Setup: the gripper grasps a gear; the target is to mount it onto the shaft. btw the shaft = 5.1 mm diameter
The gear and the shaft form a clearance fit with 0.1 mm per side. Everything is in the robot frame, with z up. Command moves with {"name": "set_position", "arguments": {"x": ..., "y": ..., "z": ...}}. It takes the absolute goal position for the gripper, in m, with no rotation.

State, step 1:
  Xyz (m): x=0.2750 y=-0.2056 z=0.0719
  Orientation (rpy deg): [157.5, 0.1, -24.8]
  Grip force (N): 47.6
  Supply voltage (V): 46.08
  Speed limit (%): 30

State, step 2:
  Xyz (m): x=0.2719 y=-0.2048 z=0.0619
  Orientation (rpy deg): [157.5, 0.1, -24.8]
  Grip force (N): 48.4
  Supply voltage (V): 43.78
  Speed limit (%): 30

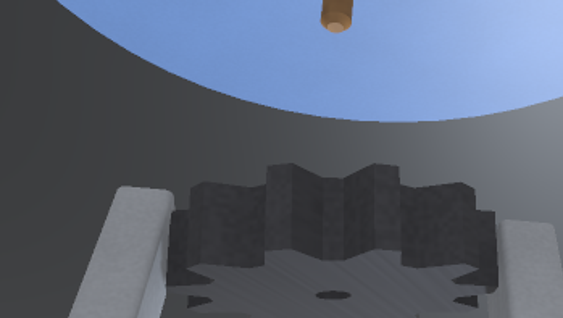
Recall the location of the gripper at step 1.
x=0.2750 y=-0.2056 z=0.0719

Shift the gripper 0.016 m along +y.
{"name": "set_position", "arguments": {"x": 0.2719, "y": -0.1888, "z": 0.0619}}
